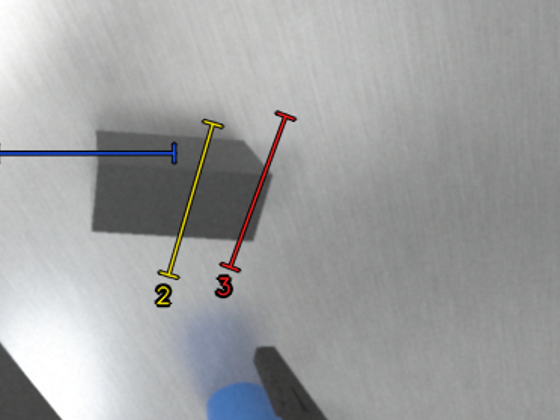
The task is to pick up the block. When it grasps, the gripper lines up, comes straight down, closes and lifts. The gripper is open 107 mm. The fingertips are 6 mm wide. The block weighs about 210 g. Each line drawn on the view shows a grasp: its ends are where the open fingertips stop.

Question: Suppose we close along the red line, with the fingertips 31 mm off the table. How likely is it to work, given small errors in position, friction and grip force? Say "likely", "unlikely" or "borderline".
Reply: unlikely
